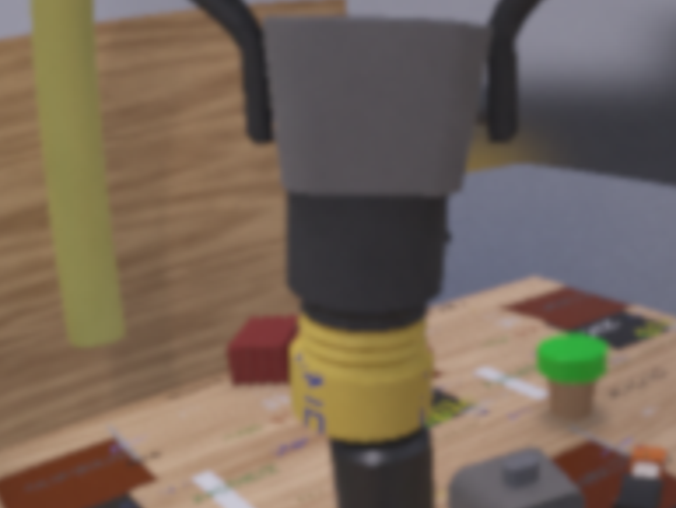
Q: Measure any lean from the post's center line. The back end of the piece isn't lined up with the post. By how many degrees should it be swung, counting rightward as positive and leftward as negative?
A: -6°

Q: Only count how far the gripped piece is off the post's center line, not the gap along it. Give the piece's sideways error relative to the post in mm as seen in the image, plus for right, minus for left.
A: -3.3 mm

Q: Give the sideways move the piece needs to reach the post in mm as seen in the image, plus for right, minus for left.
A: +3.3 mm

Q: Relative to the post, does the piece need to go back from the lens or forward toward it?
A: Forward toward the lens, 4.1 mm.

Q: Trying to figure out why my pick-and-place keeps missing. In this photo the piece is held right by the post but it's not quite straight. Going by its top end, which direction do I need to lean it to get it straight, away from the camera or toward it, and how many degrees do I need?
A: Away from the camera, 3°
